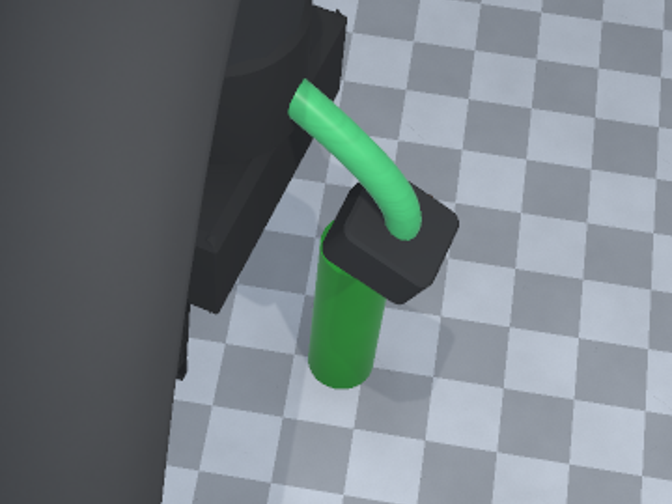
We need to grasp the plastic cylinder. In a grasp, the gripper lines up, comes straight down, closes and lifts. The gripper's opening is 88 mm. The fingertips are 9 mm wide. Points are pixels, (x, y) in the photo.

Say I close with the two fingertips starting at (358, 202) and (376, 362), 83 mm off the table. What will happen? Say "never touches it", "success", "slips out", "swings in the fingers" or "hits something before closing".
success
